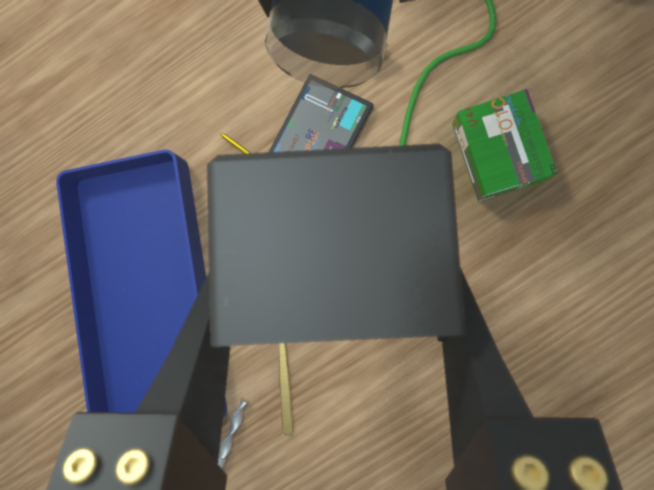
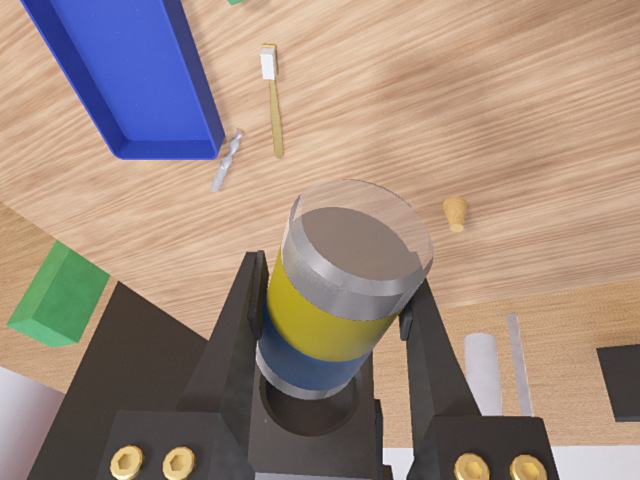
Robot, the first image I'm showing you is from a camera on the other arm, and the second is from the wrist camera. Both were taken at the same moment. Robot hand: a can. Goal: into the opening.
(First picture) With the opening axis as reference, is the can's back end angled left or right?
Right
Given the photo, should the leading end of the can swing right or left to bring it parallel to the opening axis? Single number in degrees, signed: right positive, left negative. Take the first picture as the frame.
12.4
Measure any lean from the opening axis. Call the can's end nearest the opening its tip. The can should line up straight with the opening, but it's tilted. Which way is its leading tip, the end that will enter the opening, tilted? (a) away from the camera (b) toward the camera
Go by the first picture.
b
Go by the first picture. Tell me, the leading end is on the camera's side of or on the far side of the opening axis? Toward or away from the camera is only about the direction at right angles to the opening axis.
Camera's side
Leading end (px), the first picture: [322, 63]
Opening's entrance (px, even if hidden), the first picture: [335, 184]
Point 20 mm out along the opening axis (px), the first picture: [331, 109]
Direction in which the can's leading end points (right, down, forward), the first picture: [-0.17, 0.98, -0.12]
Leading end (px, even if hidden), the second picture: [305, 350]
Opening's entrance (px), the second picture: [311, 382]
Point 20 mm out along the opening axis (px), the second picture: [311, 357]
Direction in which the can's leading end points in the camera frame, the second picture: [-0.24, 0.62, 0.74]
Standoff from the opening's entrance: 3.10 cm
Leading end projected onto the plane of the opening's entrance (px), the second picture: [305, 390]
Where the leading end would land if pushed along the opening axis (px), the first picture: [328, 182]
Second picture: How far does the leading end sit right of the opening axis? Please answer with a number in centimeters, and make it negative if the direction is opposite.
-0.20
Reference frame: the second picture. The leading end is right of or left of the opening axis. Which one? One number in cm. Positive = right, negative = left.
-0.20
